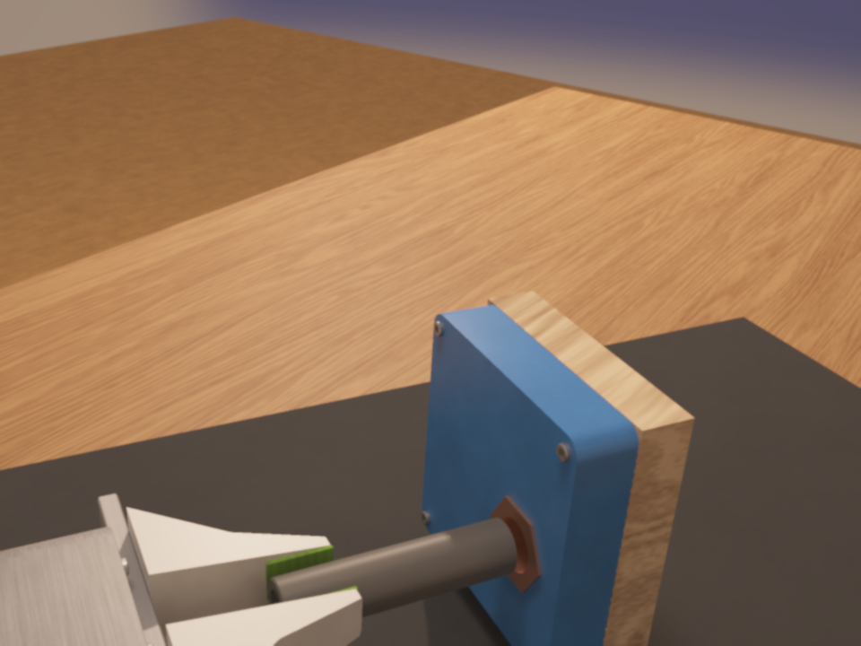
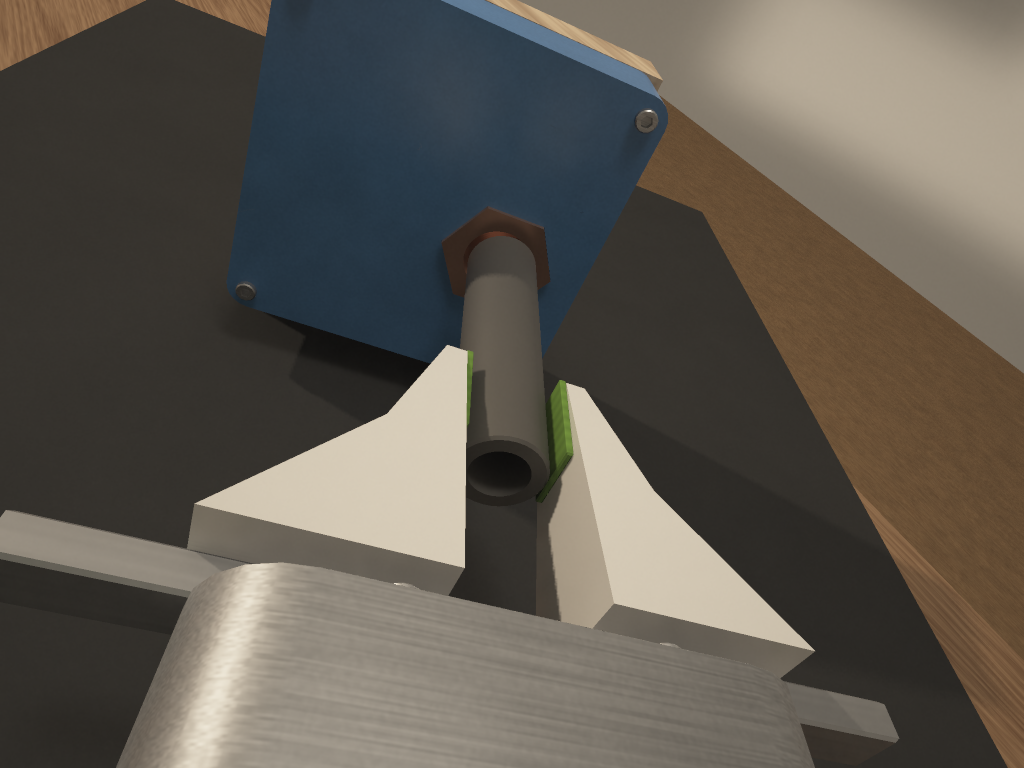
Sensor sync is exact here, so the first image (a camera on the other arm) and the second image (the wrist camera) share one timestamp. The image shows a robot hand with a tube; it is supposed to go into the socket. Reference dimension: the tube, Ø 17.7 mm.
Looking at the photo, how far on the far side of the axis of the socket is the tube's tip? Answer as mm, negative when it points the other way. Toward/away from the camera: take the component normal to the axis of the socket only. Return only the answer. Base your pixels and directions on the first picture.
-2
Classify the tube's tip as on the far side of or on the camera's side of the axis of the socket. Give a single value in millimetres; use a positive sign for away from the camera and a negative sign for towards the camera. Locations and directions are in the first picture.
-2
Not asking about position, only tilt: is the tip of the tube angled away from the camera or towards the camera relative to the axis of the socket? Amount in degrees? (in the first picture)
0.0°
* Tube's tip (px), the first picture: (502, 545)
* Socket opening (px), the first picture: (513, 544)
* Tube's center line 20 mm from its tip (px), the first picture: (445, 561)
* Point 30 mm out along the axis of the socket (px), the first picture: (427, 568)
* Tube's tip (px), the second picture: (501, 267)
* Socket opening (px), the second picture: (497, 262)
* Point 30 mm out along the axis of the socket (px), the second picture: (495, 326)
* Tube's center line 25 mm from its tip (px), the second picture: (501, 320)
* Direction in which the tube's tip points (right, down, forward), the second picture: [0.00, -0.63, 0.78]
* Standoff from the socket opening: 4 mm
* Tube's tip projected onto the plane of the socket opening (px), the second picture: (501, 259)
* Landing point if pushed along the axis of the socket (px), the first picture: (514, 542)
